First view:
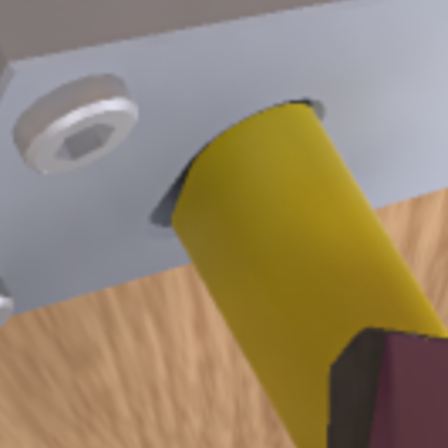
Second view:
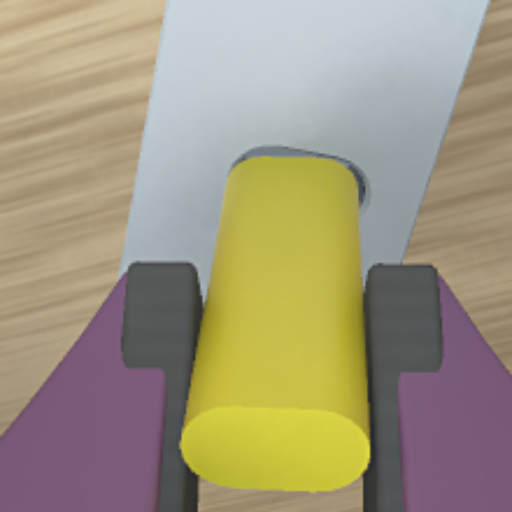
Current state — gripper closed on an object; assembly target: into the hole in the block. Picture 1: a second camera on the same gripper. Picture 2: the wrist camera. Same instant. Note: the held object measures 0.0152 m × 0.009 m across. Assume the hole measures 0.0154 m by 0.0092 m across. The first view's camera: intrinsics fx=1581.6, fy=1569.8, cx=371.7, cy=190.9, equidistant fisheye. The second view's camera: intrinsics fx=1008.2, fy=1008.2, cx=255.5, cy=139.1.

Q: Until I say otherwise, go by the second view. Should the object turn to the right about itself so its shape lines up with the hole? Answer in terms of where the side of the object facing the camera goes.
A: yes
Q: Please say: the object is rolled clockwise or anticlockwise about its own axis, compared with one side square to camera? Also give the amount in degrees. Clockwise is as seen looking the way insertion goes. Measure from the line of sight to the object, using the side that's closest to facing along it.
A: anticlockwise, 3 deg
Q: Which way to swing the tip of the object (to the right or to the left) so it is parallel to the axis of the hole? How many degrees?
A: left, 2 deg
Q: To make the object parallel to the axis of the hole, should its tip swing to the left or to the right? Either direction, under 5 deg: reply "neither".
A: neither
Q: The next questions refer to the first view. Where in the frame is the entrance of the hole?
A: (233, 172)
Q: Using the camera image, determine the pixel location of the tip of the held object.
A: (241, 171)
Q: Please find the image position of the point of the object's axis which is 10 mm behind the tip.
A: (315, 298)
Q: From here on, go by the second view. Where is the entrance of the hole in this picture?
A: (298, 190)
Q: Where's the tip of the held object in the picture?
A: (291, 191)
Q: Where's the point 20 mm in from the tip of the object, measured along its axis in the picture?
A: (284, 300)
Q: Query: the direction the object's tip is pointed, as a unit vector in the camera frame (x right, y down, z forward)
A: [0.06, -0.48, 0.87]
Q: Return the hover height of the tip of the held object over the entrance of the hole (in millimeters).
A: 0.4 mm
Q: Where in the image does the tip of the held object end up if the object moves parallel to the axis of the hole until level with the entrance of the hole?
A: (291, 189)
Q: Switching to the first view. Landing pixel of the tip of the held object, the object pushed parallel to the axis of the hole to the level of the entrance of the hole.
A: (238, 165)
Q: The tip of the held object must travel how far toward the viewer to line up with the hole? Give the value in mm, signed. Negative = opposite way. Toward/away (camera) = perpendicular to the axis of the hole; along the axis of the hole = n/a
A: -0.7
